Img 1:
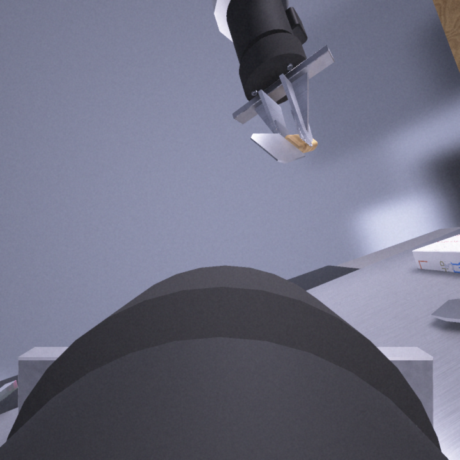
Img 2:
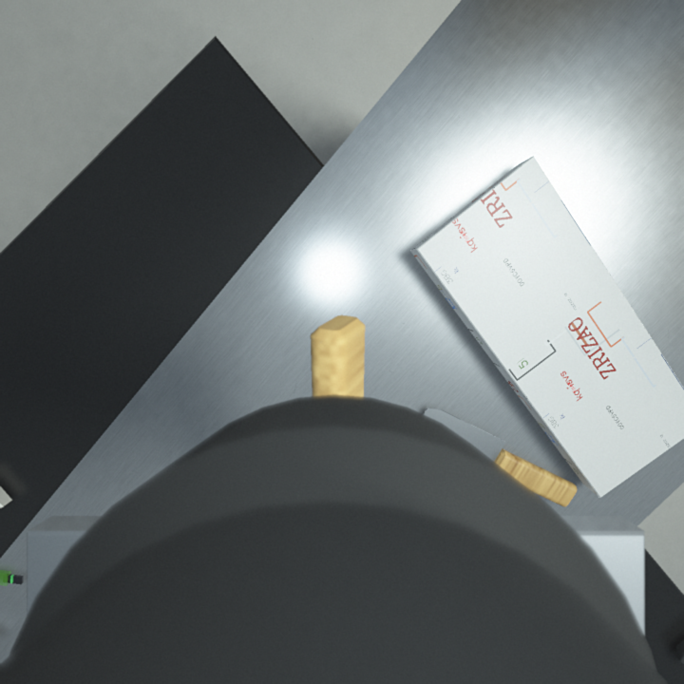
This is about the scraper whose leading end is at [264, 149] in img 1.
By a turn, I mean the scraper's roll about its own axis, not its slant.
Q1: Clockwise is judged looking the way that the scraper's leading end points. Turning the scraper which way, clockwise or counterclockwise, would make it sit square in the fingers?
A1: counterclockwise
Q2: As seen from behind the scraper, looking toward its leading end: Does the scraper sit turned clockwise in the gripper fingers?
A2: yes
